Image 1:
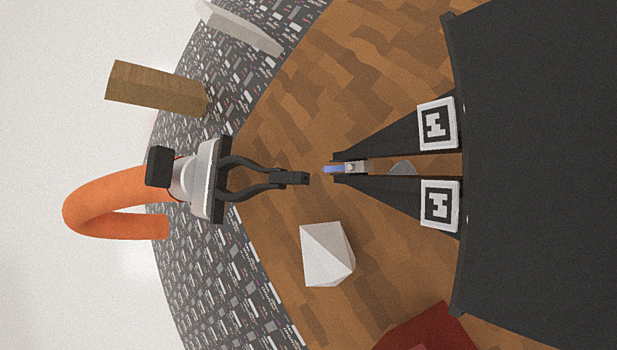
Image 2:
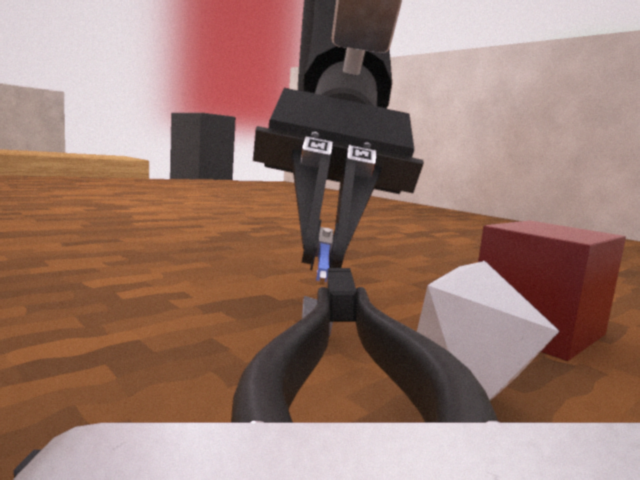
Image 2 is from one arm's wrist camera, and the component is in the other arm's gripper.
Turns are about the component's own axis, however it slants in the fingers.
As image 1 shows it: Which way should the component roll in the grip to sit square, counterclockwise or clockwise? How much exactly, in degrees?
0°
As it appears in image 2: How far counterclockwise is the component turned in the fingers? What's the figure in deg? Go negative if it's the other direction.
0
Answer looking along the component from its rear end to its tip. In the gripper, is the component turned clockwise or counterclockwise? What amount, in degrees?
0°
